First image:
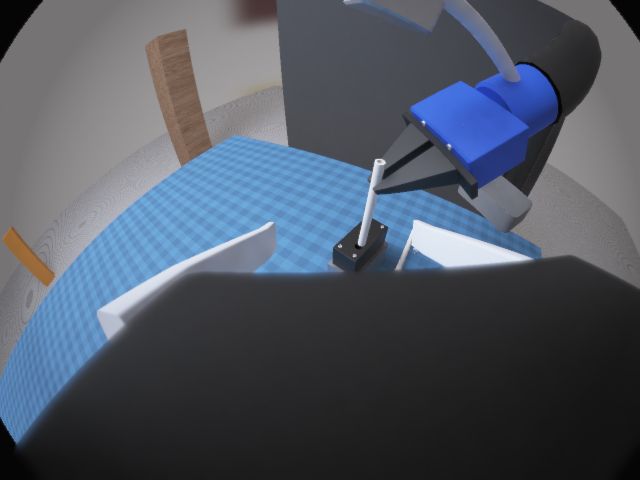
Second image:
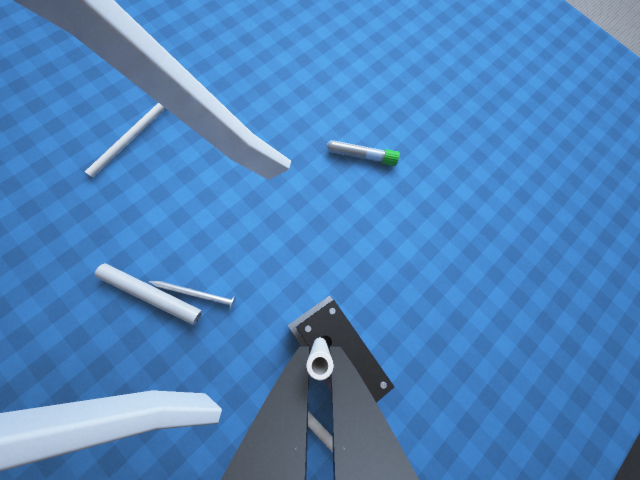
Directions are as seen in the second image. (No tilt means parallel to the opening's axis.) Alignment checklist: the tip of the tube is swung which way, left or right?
right
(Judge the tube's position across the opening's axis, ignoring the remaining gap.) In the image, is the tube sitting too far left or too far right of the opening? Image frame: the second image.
Left
